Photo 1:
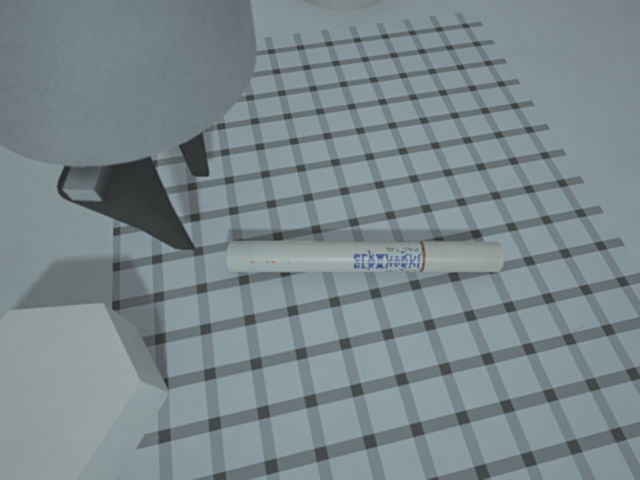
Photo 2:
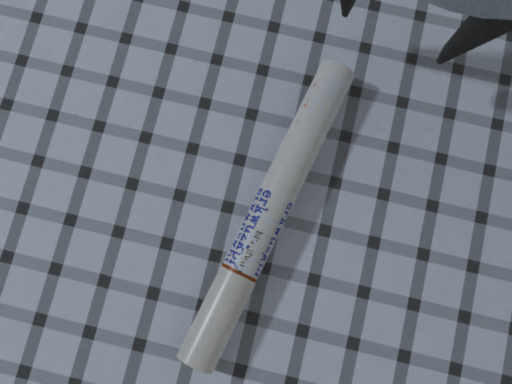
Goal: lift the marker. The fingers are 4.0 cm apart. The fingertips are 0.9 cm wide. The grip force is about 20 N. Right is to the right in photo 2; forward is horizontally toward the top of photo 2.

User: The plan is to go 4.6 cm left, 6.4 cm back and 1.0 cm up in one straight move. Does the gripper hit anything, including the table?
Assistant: No.
